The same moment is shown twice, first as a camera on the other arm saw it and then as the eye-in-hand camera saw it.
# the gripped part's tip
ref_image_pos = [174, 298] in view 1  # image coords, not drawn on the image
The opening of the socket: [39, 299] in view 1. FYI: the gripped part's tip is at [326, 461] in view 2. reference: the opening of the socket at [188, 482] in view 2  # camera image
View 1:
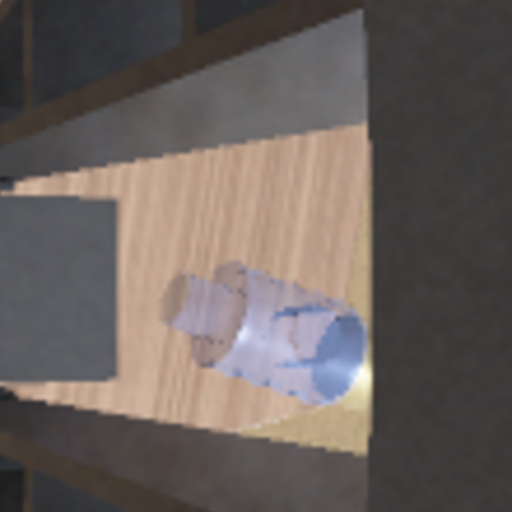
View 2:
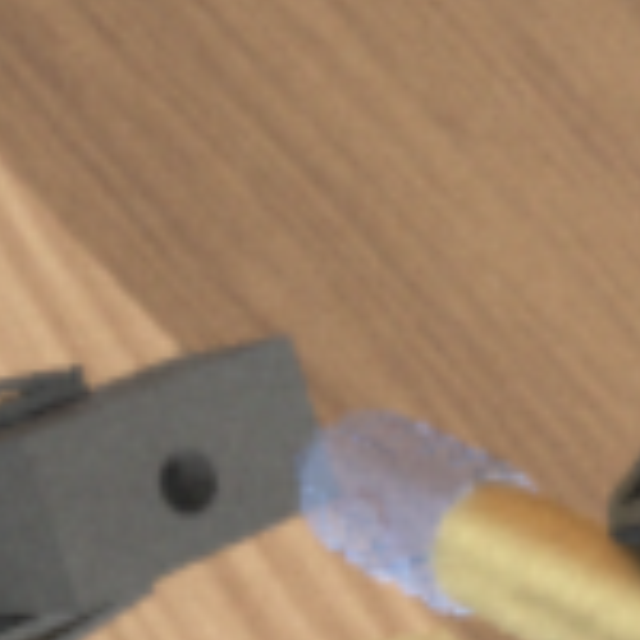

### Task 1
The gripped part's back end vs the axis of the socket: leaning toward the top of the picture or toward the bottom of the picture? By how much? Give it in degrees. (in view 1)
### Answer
down, 17 deg
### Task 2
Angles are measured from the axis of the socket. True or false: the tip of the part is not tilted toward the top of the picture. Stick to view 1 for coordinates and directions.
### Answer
False
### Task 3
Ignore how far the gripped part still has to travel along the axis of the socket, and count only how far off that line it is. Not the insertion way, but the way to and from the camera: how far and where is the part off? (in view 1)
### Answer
2.6 mm too far from the camera
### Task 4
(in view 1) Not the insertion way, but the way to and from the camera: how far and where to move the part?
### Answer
2.6 mm closer to the camera
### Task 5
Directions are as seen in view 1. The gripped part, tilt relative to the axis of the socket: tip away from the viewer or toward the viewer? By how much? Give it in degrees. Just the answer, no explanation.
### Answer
away, 9 deg
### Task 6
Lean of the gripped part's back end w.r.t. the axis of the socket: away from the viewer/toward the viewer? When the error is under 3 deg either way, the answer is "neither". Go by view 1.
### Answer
toward
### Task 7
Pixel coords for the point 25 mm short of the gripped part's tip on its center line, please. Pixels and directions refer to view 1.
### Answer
[334, 355]
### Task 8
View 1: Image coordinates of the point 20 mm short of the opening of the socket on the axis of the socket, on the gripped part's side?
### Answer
[181, 299]
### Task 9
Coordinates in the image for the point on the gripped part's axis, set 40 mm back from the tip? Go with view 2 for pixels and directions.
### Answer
[596, 600]
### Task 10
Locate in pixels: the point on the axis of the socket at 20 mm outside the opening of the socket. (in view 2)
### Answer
[300, 471]
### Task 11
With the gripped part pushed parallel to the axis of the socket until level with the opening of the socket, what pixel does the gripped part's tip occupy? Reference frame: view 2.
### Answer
[208, 472]
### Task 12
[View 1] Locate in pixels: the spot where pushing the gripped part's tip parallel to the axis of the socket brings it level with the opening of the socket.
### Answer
[28, 298]
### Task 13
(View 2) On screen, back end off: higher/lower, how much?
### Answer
Lower, 19°
